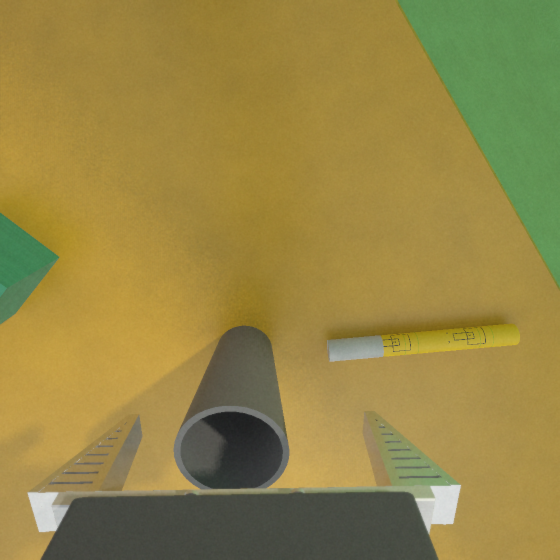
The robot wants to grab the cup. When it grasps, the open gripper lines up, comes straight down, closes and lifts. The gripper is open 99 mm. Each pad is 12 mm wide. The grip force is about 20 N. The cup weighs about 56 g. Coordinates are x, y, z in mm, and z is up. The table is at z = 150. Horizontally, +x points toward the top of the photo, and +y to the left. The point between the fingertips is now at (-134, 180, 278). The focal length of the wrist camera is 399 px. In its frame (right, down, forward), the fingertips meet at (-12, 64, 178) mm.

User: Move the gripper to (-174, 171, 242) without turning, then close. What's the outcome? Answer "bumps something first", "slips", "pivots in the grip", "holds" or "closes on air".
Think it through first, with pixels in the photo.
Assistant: Open fingertips: (184, 439) and (360, 436)
Their height above the table: 92 mm
Way in: a finger hits the cup at (174, 456).
Answer: bumps something first
